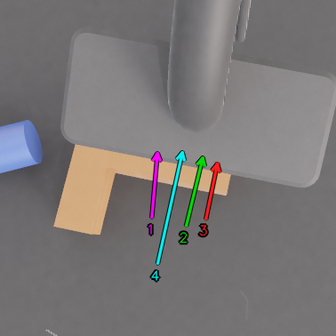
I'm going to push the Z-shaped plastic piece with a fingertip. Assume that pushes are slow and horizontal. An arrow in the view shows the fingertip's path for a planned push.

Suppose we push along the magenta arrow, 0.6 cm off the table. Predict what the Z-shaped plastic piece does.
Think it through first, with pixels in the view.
The push goes from [151, 217] to [157, 153].
In the view, it goes mostly up.
The center of mass is at [155, 161].
The push's line passes through the center of mass.
Pushing up, through the center of mass, slides it with almost no turn.
Answer: It slides along with almost no turn.
